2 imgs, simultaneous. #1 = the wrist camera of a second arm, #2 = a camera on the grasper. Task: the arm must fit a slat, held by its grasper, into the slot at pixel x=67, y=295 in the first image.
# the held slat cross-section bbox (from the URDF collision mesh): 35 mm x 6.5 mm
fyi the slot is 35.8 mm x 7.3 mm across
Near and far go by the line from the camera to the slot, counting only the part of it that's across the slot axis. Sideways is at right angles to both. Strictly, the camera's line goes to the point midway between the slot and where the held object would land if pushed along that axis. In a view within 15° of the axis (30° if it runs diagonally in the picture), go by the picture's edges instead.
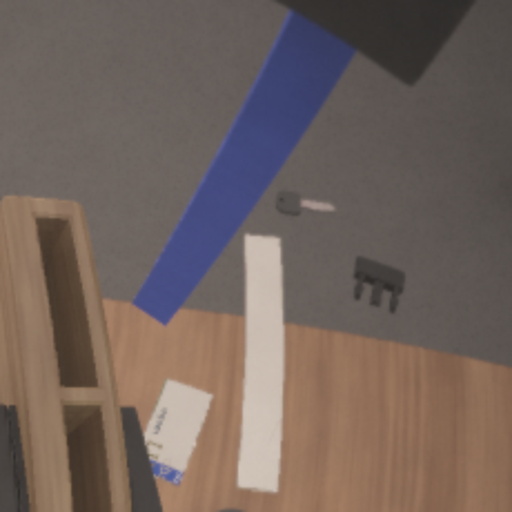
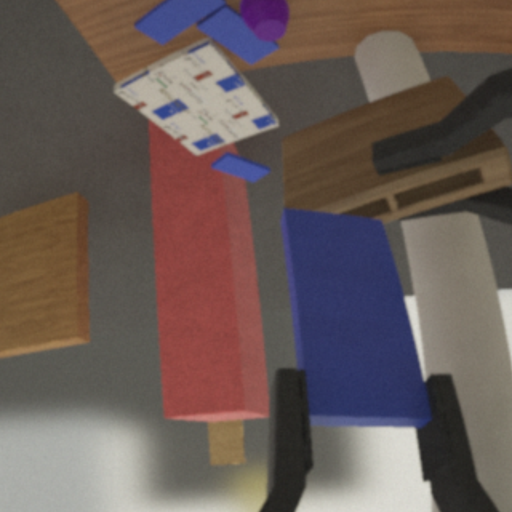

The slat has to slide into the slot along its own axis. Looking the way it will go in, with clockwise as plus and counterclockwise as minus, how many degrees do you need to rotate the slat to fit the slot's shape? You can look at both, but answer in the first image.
-38°
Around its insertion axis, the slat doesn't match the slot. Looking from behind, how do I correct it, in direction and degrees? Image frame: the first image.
Counter-clockwise by 38°
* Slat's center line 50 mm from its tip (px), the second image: x=356, y=342
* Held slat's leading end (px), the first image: x=189, y=242
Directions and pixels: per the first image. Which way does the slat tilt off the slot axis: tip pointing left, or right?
Right
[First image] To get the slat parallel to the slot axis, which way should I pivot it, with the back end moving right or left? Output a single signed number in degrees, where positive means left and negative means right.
-5
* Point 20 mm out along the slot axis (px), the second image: x=352, y=252
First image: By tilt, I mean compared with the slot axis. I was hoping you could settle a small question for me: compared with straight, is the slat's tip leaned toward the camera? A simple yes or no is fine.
No
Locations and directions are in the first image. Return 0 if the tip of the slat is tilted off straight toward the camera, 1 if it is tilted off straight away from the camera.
1
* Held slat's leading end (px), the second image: x=331, y=219
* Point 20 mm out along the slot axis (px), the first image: x=106, y=235
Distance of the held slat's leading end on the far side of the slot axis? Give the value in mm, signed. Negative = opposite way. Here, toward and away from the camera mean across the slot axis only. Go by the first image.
11.8
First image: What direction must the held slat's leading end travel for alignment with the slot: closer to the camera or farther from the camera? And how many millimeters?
Closer, 11.8 mm
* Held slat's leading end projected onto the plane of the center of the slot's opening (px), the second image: x=327, y=189
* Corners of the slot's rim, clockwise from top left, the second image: x=302, y=228, x=385, y=198, x=391, y=212, x=309, y=240
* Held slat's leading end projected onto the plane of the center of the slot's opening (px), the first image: x=144, y=295
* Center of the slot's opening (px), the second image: x=346, y=219
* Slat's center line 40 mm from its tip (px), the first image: x=287, y=77
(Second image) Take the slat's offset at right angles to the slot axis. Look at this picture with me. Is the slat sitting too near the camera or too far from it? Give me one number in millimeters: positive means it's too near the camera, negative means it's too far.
+15.5 mm
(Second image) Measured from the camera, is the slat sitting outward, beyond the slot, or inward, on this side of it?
Inward
